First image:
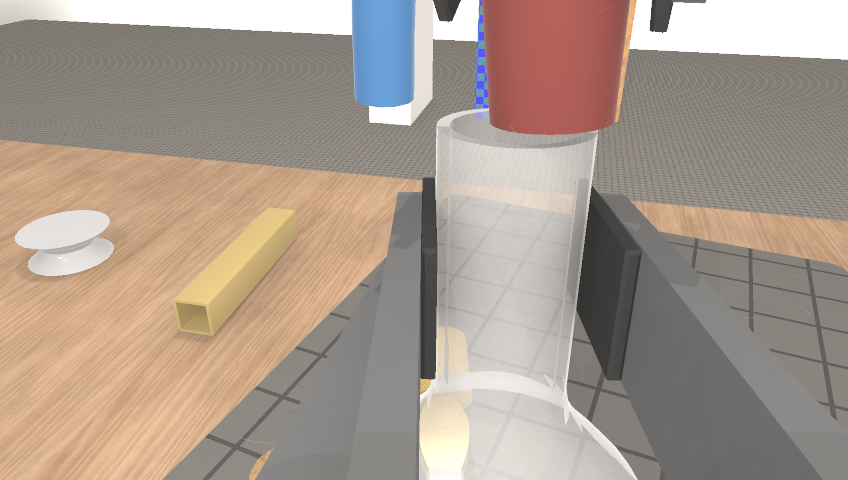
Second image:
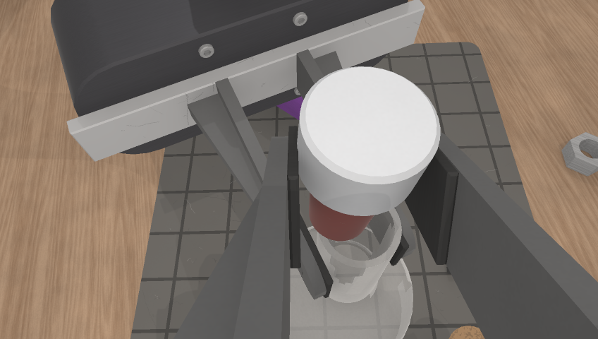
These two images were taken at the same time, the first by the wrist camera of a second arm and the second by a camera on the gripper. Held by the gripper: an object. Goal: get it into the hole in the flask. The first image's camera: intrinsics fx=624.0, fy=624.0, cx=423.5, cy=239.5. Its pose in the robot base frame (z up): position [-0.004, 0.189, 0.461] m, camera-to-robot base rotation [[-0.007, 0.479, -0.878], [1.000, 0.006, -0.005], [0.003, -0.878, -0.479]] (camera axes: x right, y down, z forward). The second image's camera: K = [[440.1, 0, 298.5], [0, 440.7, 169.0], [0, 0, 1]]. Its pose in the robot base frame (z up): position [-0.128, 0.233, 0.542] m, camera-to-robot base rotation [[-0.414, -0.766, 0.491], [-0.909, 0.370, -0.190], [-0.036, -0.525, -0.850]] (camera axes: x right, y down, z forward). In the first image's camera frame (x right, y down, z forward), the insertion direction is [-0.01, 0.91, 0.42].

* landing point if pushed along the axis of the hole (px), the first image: [549, 136]
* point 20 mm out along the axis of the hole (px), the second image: [369, 194]
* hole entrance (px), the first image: [516, 125]
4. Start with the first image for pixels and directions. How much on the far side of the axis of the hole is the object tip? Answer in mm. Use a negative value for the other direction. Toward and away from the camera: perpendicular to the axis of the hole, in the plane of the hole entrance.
-4.5
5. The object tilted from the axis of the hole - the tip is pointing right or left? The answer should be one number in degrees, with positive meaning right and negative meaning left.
4
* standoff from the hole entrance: 2.2 mm
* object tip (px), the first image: [551, 119]
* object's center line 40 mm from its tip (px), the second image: [367, 128]
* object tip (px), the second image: [338, 212]
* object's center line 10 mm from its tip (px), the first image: [553, 39]
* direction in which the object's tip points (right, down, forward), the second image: [-0.05, 0.47, 0.88]
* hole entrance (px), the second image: [359, 226]
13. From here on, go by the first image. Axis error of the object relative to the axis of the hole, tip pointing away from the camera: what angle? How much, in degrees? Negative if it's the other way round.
-1
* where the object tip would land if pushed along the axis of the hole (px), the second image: [338, 215]
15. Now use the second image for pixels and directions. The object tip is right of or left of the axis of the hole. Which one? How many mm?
left, 6.2 mm
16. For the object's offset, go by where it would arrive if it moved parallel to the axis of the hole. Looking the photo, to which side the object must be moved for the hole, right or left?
Right
